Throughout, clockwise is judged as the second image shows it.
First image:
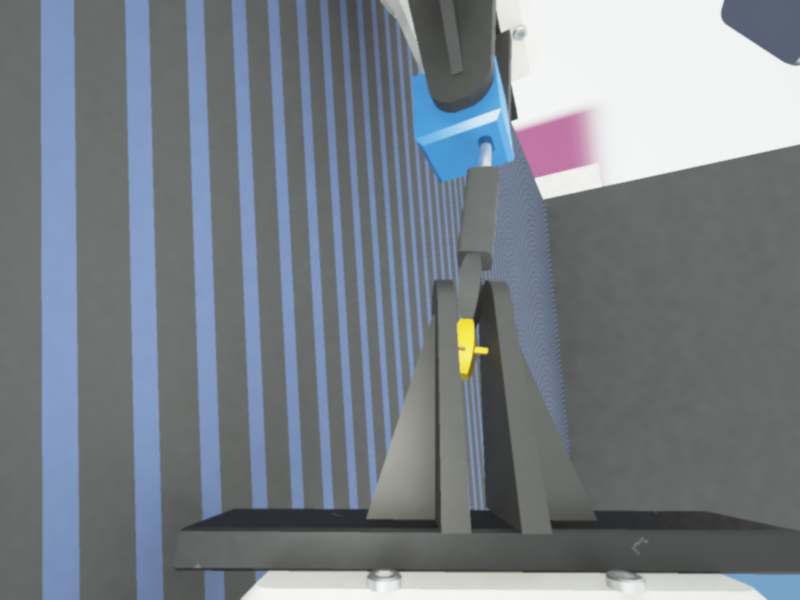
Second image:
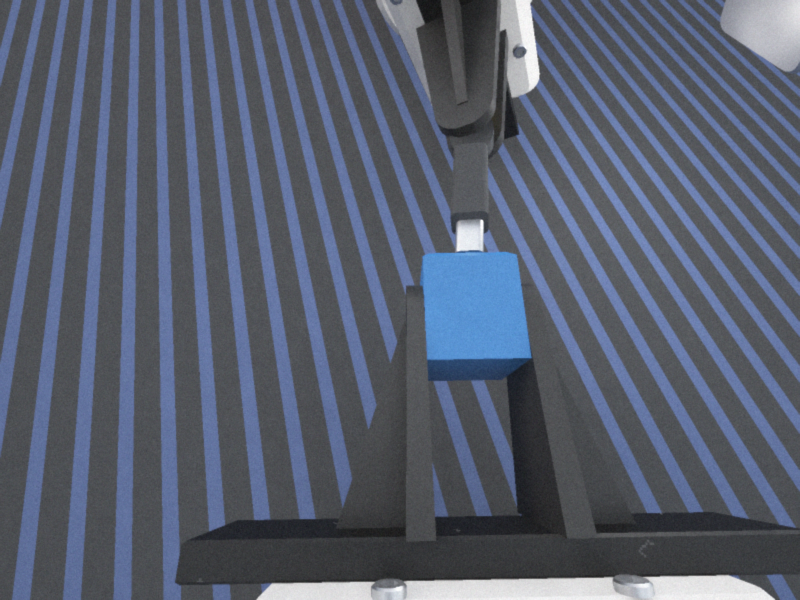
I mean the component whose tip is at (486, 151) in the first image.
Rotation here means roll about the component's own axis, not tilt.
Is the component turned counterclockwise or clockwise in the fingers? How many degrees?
13° clockwise
